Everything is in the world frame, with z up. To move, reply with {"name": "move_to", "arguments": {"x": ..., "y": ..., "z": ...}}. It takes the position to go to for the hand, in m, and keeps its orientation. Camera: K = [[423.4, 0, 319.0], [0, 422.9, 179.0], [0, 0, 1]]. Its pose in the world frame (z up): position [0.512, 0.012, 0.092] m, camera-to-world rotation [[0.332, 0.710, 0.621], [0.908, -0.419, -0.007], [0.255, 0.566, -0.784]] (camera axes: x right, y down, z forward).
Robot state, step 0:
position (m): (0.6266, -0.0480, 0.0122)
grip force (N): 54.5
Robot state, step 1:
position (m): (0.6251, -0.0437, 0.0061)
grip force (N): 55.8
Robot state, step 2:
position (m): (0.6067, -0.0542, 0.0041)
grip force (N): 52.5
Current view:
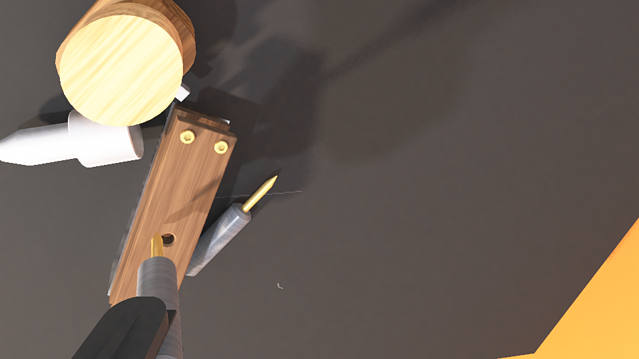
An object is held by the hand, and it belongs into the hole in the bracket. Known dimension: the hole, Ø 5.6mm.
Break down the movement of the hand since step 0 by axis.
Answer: (-0.0199, -0.0062, -0.0081)
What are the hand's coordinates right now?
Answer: (0.6067, -0.0542, 0.0041)
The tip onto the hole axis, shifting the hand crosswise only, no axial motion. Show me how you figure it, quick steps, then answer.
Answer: Now at (0.6067, -0.0542, 0.0041)
Move by (0.0079, 0.0005, 0.0011)
x: 0.6067 + 0.0079 = 0.6146
y: -0.0542 + 0.0005 = -0.0537
z: 0.0041 + 0.0011 = 0.0052
So: {"name": "move_to", "arguments": {"x": 0.6146, "y": -0.0537, "z": 0.0052}}
